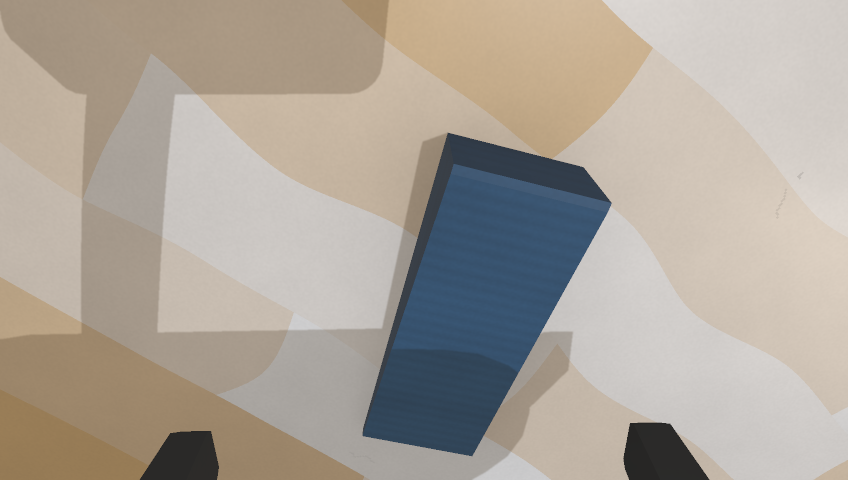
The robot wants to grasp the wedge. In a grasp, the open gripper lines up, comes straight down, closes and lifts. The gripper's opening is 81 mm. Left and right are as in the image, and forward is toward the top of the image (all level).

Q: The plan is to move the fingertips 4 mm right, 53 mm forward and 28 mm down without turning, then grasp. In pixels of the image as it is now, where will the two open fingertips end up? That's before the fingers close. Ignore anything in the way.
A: (235, 143) and (641, 137)

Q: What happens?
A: It slips out as the fingers close.

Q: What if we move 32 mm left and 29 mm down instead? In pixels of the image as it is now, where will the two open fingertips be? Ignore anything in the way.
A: (117, 359) and (455, 353)

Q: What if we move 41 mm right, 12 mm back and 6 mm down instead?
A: (422, 467) and (797, 459)

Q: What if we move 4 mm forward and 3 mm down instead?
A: (217, 421) and (624, 413)

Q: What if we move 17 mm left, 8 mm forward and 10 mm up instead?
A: (90, 461) and (554, 452)
